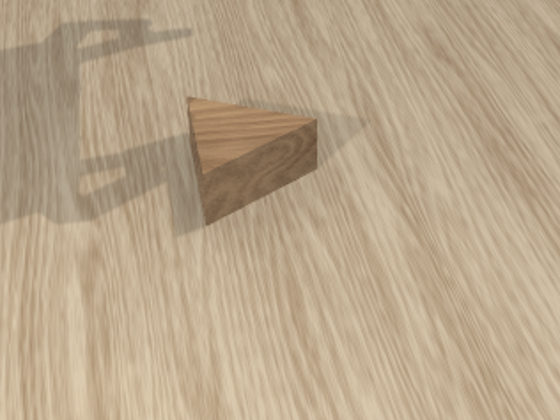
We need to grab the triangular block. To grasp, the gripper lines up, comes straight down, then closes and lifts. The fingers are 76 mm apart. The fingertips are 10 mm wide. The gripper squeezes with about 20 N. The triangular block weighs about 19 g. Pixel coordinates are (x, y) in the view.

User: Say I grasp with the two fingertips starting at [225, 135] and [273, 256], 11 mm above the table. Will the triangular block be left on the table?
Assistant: Yes.
